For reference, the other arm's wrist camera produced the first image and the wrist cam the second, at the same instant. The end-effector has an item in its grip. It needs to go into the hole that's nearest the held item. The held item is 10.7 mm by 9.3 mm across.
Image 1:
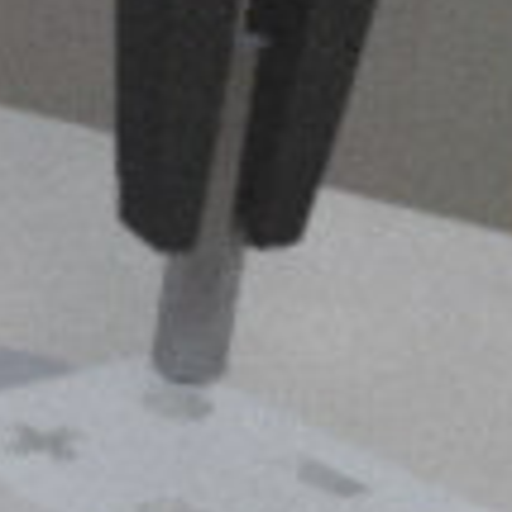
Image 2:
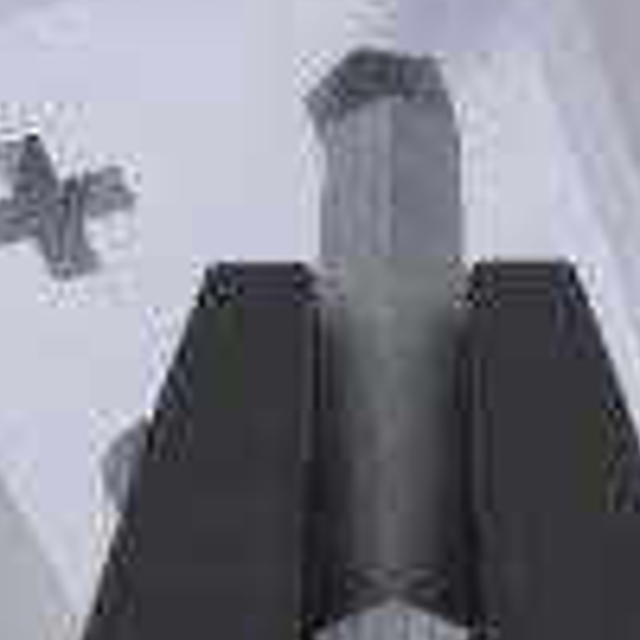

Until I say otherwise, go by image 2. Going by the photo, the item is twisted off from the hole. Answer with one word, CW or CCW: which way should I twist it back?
CCW
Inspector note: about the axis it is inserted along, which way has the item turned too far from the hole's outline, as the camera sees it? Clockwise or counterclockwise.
clockwise
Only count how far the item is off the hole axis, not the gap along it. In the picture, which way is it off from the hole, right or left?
right
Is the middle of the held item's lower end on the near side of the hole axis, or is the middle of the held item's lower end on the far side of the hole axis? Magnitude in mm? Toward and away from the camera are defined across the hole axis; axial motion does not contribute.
0 mm
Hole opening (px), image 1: (177, 404)
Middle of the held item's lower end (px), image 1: (187, 374)
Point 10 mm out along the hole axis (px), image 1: (186, 338)
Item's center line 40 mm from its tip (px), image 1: (230, 89)
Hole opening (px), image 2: (380, 111)
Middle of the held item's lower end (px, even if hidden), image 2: (391, 152)
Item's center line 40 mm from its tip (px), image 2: (392, 571)
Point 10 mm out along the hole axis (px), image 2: (380, 192)
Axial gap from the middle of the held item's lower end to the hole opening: 5 mm
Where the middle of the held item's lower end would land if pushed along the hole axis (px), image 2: (391, 115)
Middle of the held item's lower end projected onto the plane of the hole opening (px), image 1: (182, 405)
